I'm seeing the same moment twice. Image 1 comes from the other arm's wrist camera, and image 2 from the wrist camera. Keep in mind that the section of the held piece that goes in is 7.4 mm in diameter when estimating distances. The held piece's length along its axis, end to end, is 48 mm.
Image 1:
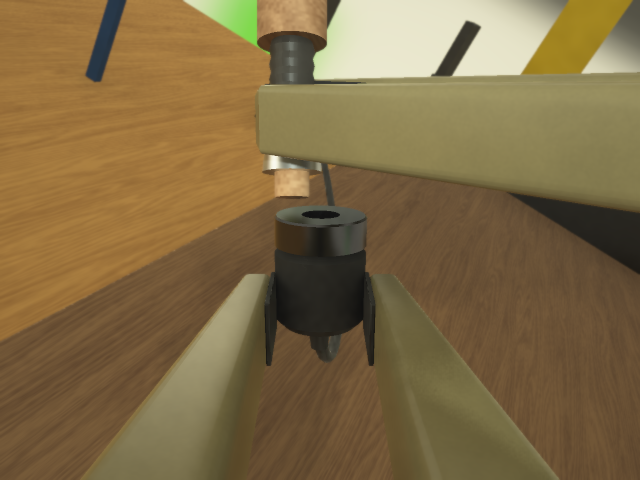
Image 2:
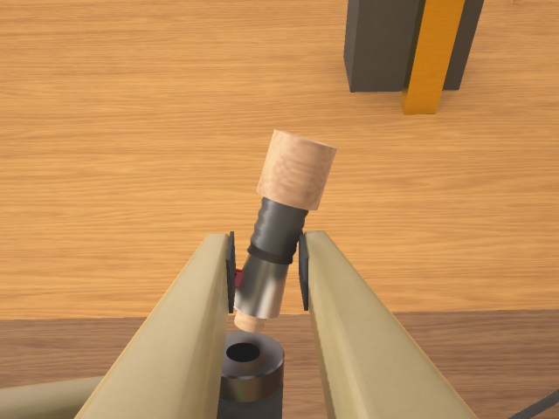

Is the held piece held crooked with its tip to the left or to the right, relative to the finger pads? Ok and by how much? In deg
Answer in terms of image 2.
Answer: 18 degrees left

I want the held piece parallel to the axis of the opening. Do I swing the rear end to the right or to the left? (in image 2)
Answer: left

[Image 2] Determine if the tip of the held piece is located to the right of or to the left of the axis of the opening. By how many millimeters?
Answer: 1 mm right

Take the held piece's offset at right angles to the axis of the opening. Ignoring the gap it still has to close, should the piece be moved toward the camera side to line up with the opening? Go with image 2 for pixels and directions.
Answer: Yes

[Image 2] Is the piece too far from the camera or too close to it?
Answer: Too far from the camera, by 7 mm.

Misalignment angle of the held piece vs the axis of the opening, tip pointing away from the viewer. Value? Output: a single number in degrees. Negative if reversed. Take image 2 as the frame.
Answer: -6

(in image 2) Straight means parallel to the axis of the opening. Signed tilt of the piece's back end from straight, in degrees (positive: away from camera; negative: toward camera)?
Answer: +6°
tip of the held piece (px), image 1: [291, 197]
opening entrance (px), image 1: [320, 214]
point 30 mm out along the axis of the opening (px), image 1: [322, 64]
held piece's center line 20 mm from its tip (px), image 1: [292, 103]
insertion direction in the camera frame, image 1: [-0.01, 0.97, 0.26]
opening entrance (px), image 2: [243, 352]
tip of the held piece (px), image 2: [248, 325]
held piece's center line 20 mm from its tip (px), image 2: [271, 250]
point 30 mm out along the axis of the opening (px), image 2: [245, 231]
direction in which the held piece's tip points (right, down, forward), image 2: [-0.29, 0.94, 0.19]
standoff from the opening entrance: 3 mm
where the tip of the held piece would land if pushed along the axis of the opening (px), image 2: [248, 336]
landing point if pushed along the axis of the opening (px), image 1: [291, 210]
